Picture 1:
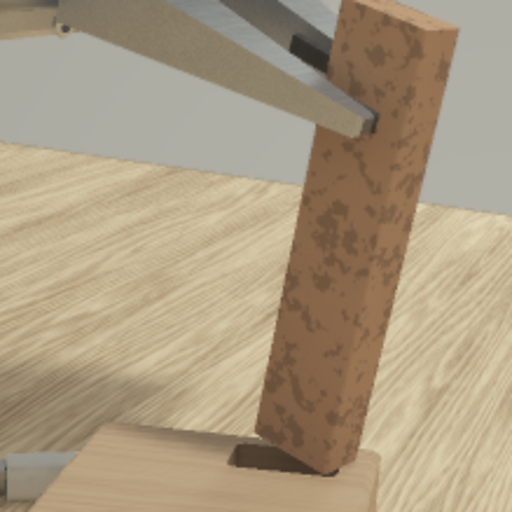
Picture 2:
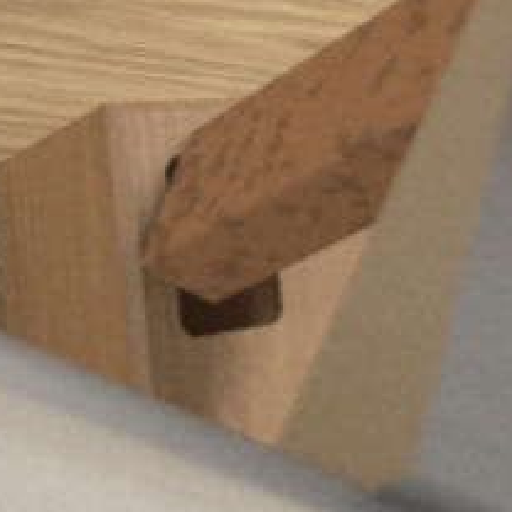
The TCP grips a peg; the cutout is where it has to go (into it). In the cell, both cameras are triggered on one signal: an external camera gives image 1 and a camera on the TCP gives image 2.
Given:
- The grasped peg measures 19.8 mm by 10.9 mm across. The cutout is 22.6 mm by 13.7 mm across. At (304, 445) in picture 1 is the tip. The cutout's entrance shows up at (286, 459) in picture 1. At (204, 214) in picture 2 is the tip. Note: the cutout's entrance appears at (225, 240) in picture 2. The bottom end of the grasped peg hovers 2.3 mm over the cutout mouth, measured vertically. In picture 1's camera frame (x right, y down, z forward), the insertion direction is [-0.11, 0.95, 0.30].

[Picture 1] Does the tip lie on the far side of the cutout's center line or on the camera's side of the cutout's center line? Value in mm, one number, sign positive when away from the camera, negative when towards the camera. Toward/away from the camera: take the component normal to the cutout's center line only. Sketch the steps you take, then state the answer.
Picture 1: tip at (304, 445), cutout at (286, 459)
Picture 2: tip at (204, 214), cutout at (225, 240)
Let g be the gap along the axis, d the offset away from picture 1's camera, and s the offset to the right in picture 1
s ≈ 3.6 mm
In picture 1 it looks 3.2 mm out along the axis: 0.93 g + 0.37 d = 3.2
In picture 2 it looks -1.4 mm out along the axis: 0.43 g - 0.9 d + 0.05 s = -1.4
Solving: g = 2.3 mm, d = 2.9 mm
So: 2.9
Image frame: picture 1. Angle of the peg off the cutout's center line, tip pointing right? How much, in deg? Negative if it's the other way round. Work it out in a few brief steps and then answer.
Tip at (304, 445)
50 mm back along its center line: (353, 225)
If it were straight, that would be at (322, 210)
The difference has a component of 31.6 px right
At about 5.15 px/mm, that's 31.6 / 5.15 = 6.1 mm
Its back end leans asin(6.1 / 50) = 7° that way, so its tip points left
So: -7
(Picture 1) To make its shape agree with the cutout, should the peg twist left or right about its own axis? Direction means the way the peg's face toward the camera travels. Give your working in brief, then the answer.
Across its tip, its midline runs from (269, 424) to (341, 467)
Matched to the cutout, that would run from (258, 434) to (351, 456)
So it's rolled about 31° left
So: right
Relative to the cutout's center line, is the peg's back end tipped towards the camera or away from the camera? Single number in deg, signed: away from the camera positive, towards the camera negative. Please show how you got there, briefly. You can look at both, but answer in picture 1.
If it were straight, the peg would be seen about 69° from end-on
It's seen about 60° from end-on
Its back end leans 69 - 60 = 9° towards the camera, so its tip points away from the camera
So: -9
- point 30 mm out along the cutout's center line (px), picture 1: (295, 320)
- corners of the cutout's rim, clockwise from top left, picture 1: (237, 442), (344, 454), (336, 477), (224, 465)
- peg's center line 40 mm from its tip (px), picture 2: (406, 100)
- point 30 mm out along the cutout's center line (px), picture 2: (344, 202)
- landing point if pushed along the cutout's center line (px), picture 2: (197, 217)
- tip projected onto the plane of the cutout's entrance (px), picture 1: (304, 455)
